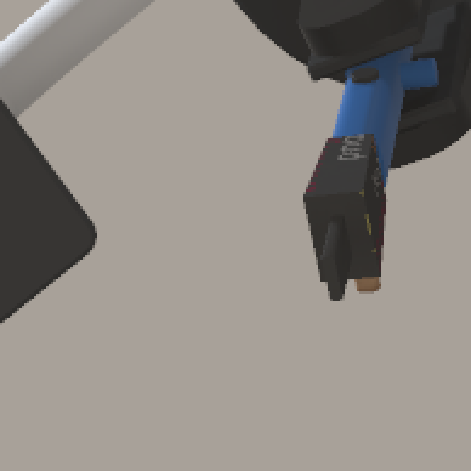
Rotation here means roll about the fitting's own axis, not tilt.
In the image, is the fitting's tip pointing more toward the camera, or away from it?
toward

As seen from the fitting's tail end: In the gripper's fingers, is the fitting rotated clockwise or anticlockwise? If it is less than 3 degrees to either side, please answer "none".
anticlockwise

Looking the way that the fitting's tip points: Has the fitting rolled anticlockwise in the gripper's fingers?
yes
